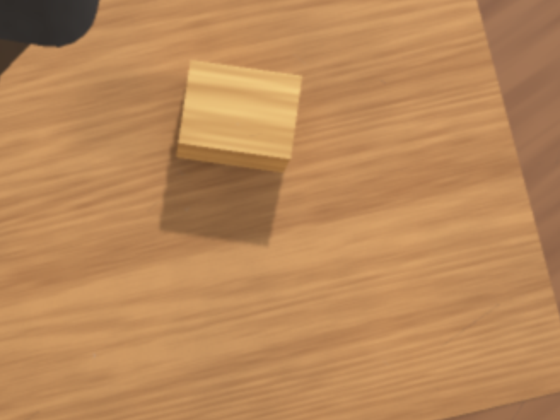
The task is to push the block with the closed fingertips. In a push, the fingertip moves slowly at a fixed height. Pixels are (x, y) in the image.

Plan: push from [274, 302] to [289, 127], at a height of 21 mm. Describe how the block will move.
It slides, and turns counterclockwise by about 35° (seen from above).
